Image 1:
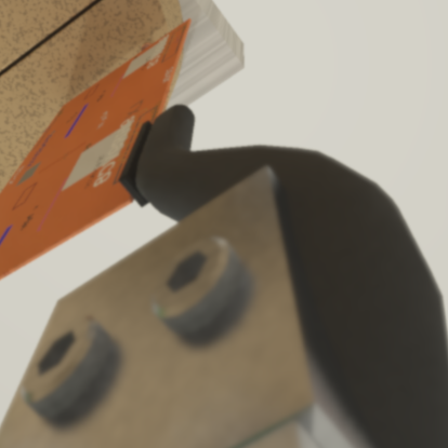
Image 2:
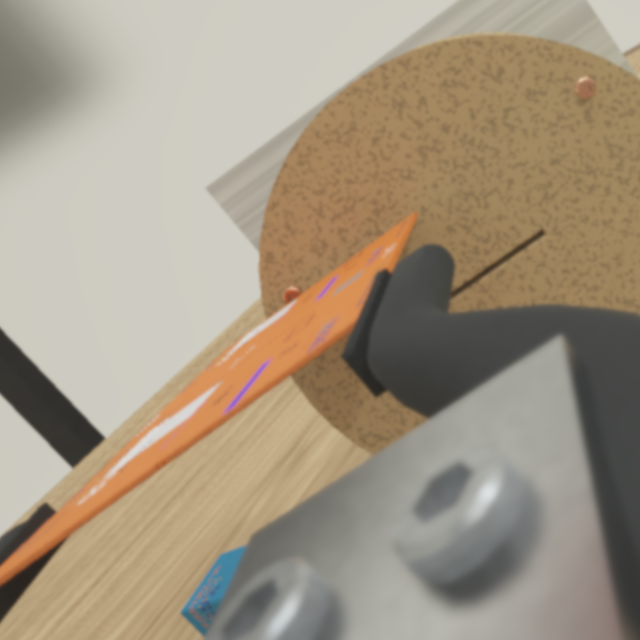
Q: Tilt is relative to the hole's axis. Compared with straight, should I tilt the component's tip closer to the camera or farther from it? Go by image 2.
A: Closer to the camera.

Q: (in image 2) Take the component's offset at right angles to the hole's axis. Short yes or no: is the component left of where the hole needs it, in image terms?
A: Yes

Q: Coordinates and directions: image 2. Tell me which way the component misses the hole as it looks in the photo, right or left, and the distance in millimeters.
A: Left, 29.0 millimeters
